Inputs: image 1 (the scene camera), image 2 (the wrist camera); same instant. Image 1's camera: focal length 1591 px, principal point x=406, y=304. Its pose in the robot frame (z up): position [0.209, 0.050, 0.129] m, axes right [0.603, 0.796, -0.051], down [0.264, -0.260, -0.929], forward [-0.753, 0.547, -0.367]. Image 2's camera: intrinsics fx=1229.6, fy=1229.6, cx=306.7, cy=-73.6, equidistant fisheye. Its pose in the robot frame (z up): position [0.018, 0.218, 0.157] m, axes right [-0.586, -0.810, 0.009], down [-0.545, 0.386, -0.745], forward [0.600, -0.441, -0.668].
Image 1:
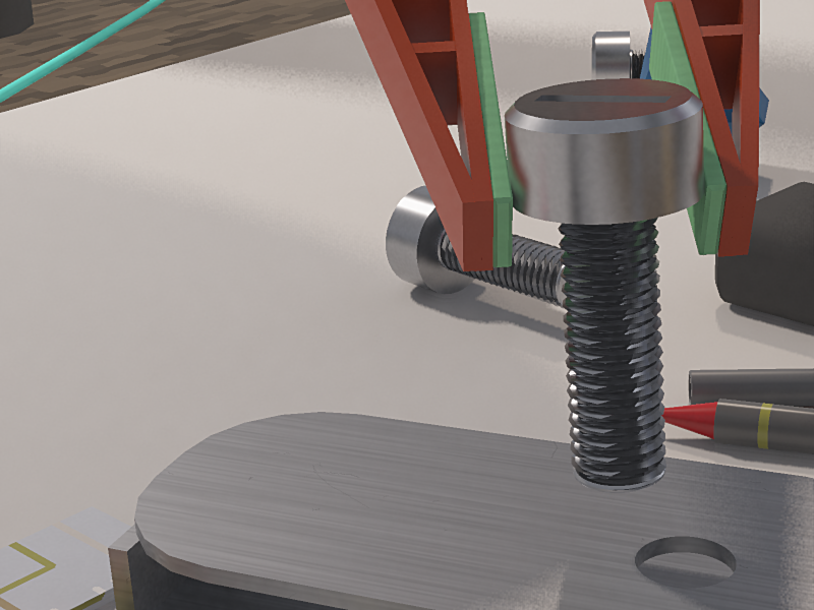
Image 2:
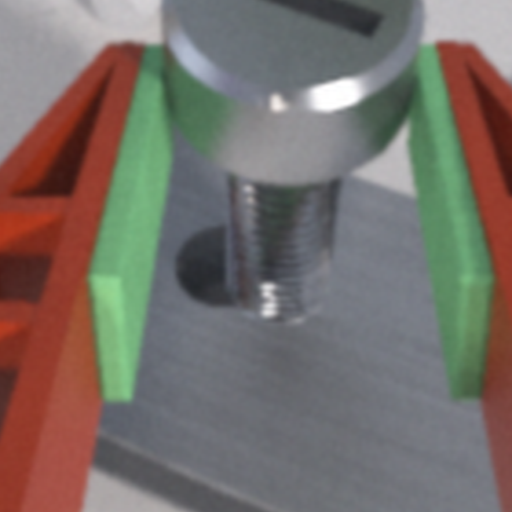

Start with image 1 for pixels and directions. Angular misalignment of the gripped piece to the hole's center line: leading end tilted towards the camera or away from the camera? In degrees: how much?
towards, 1°

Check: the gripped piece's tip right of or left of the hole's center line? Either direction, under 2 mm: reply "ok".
left

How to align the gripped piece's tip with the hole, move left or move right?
right

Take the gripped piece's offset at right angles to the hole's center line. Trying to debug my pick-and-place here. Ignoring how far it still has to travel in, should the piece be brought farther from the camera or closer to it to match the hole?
Closer

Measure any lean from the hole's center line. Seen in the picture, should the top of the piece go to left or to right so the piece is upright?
right

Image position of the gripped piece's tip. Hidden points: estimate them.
x=619, y=473

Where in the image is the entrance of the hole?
x=685, y=561

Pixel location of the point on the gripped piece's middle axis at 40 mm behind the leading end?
x=605, y=166

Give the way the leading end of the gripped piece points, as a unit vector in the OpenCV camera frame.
[0.09, 0.93, 0.35]

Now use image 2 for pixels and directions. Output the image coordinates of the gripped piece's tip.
x=278, y=283

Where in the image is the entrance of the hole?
x=224, y=265

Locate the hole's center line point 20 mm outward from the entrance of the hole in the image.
x=216, y=170

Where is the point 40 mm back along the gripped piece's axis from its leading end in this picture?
x=290, y=58

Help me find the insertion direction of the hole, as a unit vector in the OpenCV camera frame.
[-0.01, 0.74, 0.67]

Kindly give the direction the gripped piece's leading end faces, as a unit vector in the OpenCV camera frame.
[-0.04, 0.73, 0.68]

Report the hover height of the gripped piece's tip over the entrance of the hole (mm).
8.6 mm

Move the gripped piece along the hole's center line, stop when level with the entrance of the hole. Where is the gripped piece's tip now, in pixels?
x=279, y=320

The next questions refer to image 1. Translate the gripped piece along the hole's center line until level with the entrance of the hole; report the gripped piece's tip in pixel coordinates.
x=619, y=533

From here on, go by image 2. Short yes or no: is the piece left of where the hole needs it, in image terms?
No

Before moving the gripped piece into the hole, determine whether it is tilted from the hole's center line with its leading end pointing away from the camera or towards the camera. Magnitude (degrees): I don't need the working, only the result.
away, 1°

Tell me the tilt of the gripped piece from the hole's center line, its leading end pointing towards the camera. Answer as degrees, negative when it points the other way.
-1
